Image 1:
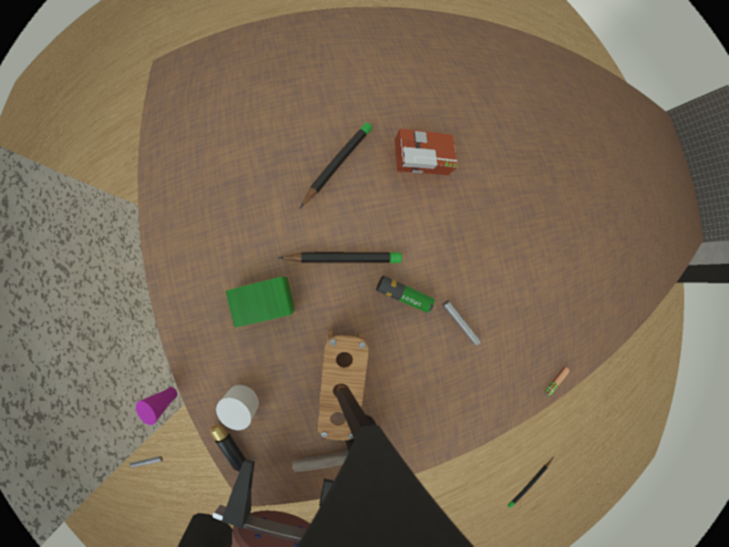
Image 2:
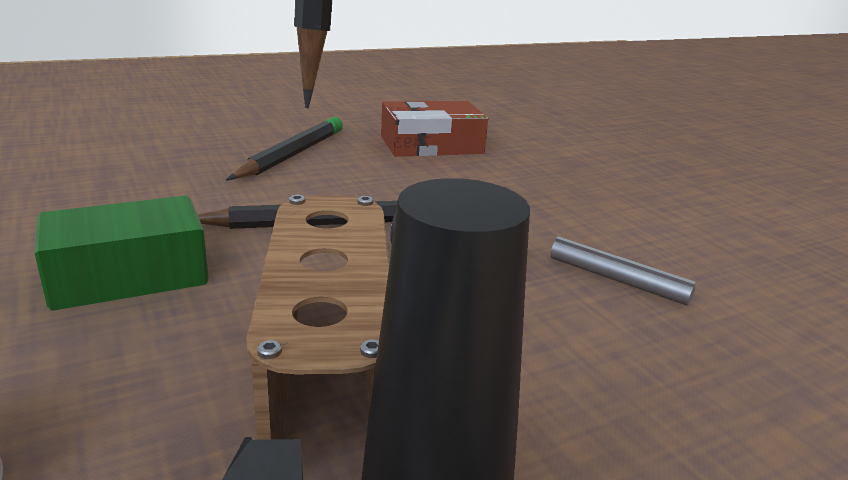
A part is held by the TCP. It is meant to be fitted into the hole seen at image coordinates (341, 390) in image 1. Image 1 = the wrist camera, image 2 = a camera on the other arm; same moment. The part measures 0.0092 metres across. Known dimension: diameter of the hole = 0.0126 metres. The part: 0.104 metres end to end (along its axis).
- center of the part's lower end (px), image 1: (339, 384)
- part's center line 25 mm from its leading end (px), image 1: (345, 397)
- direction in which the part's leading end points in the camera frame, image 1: [-0.23, 0.12, 0.96]
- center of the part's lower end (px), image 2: (306, 107)
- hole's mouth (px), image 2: (324, 259)
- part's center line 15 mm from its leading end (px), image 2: (310, 49)
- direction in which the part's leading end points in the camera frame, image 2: [-0.12, 0.94, 0.32]
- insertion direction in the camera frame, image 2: [-0.06, 0.89, 0.45]
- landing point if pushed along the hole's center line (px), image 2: (309, 226)
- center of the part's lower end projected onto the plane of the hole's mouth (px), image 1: (336, 366)
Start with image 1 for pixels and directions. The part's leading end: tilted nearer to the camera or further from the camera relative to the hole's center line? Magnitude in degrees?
further, 6 deg
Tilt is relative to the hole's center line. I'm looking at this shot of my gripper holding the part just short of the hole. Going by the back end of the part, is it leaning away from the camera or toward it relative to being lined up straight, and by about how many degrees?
Toward the camera, 6°
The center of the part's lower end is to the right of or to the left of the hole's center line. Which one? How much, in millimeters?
left, 0.9 mm
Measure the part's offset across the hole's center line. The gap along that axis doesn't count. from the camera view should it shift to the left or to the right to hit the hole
to the right
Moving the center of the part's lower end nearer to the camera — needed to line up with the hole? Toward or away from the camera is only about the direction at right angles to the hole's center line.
no
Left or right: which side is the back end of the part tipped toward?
Right
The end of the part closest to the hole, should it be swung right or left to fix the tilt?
It should be swung right.
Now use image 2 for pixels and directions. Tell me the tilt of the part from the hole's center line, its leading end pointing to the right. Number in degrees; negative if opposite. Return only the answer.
-5
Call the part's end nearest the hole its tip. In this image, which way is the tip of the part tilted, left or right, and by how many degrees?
Left, 5 degrees
